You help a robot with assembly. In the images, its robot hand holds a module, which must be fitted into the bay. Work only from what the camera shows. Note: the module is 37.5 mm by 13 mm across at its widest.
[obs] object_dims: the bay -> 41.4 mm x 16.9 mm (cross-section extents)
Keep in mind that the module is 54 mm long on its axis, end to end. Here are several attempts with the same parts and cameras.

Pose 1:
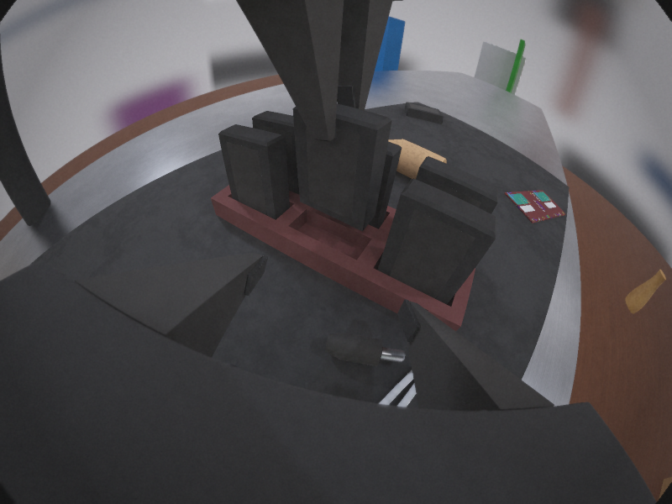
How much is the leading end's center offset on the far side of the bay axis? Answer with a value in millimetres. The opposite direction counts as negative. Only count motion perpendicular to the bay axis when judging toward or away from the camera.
7
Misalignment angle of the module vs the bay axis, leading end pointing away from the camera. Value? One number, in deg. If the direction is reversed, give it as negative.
3
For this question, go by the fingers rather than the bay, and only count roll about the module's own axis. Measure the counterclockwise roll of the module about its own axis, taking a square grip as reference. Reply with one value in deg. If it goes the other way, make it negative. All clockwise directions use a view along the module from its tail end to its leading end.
0
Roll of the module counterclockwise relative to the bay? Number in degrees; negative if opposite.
-2
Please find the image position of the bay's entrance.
(329, 232)
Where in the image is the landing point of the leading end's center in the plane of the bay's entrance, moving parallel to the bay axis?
(335, 223)

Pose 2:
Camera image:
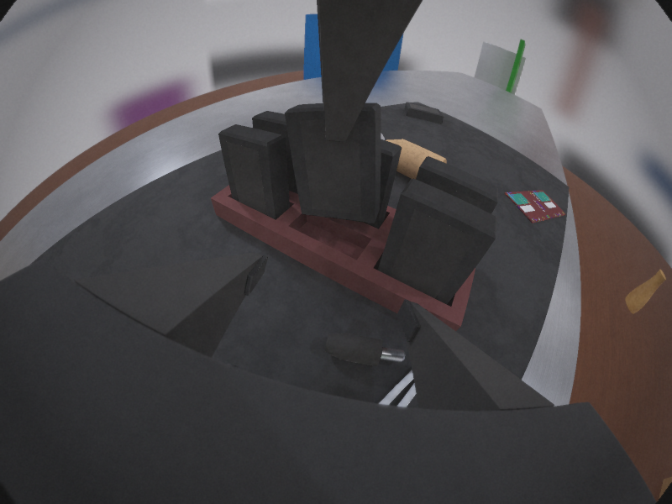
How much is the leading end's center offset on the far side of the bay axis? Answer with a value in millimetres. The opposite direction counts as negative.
4
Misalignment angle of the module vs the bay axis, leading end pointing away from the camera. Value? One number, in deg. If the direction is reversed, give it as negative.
-7
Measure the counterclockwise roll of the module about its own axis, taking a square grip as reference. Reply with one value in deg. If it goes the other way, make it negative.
-22
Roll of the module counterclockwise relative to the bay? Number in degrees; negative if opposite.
13
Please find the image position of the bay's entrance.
(329, 232)
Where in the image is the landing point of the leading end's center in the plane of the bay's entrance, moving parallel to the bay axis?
(339, 227)

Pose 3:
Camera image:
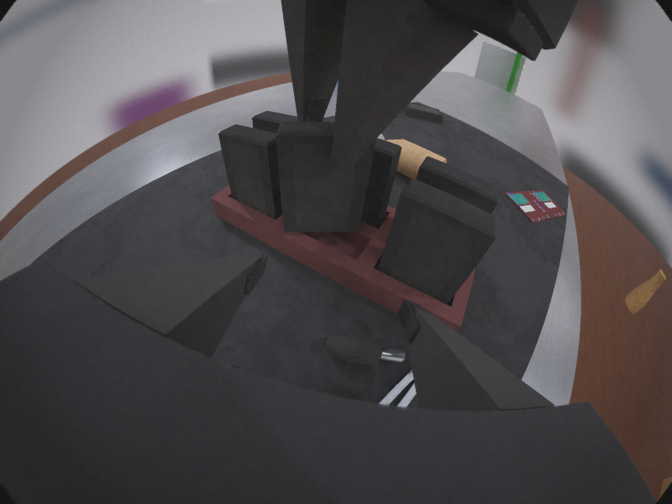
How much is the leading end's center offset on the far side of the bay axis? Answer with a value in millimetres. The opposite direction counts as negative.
3
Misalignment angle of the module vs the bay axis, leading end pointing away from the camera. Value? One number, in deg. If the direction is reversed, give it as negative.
1
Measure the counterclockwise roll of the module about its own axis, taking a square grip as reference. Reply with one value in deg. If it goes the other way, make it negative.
-30
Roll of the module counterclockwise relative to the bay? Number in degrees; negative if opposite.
34
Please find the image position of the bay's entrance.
(329, 232)
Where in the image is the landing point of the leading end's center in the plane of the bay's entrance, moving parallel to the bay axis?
(321, 228)

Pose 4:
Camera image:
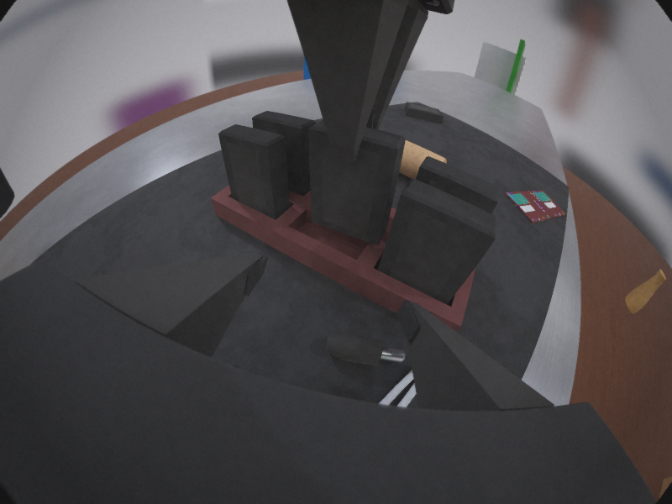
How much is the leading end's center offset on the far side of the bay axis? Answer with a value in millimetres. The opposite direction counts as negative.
4
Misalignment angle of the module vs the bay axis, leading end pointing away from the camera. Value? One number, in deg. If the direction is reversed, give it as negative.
-1
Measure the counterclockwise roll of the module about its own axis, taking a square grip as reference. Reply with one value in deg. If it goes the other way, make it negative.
0
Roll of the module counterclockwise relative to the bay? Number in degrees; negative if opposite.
4
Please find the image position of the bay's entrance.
(329, 232)
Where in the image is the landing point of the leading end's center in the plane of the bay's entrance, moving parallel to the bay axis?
(348, 229)

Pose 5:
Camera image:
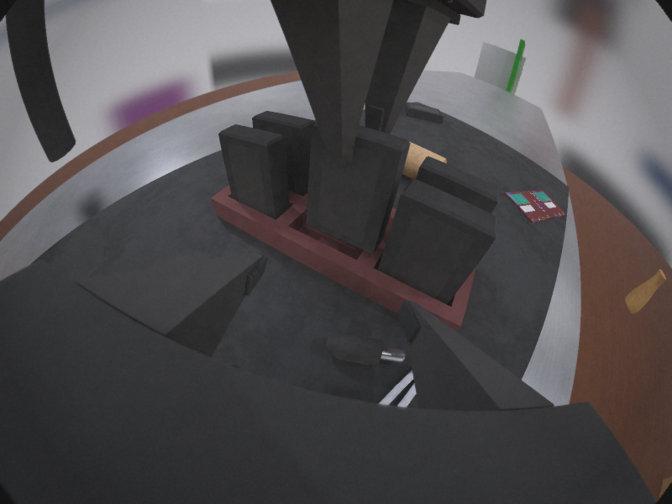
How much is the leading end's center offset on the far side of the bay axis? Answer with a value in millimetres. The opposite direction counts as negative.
-2
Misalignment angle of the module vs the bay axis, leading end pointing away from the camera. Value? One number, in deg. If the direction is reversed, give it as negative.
-5
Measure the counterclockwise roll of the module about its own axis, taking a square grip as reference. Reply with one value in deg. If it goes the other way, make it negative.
15
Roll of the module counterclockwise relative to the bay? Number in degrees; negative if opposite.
2
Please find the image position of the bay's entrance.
(329, 232)
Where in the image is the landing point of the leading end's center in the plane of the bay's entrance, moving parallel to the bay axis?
(343, 236)

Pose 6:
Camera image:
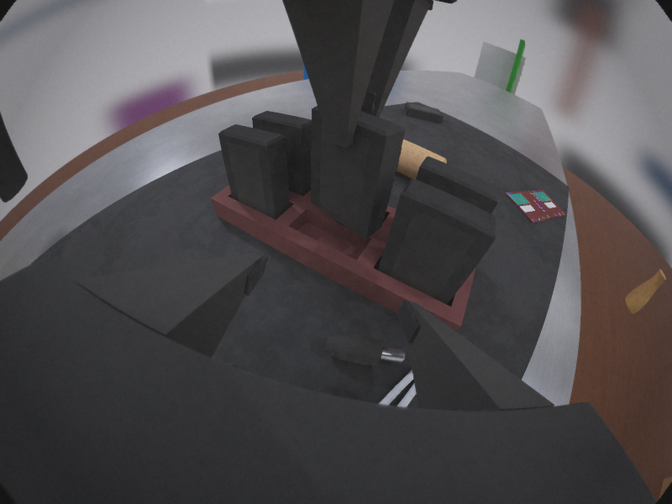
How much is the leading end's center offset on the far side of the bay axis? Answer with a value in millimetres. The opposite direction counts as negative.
5
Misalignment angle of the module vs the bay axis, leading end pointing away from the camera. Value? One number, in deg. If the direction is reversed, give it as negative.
0
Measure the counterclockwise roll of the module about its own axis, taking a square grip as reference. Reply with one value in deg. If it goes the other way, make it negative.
-13
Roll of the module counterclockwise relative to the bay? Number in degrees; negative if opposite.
-13
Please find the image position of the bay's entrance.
(329, 232)
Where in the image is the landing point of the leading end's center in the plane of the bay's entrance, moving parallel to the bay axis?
(343, 226)

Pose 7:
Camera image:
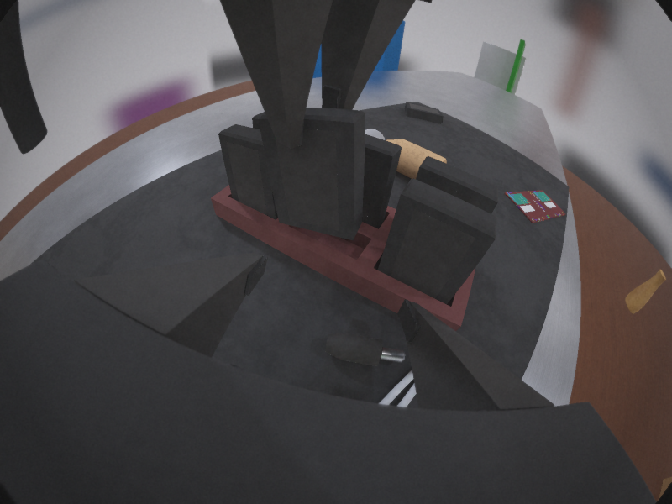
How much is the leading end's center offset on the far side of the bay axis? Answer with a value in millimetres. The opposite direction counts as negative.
-6
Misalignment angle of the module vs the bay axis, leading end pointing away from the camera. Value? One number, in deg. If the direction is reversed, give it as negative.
-3
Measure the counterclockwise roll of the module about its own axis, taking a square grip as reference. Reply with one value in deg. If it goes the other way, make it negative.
19
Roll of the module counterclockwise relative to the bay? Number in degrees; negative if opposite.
9
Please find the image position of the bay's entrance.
(329, 232)
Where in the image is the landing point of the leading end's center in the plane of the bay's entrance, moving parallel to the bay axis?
(319, 239)

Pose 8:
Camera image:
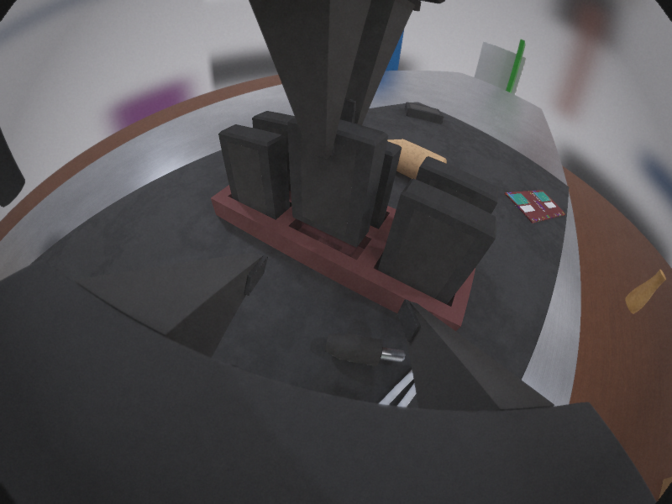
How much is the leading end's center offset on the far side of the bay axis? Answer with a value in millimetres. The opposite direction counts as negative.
0
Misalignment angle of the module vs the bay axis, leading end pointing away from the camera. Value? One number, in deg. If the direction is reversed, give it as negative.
0
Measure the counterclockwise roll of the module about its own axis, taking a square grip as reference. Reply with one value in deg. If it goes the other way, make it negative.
0
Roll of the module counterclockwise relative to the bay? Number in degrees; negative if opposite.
0
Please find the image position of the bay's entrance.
(329, 232)
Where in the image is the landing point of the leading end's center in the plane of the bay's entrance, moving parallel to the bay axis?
(329, 232)
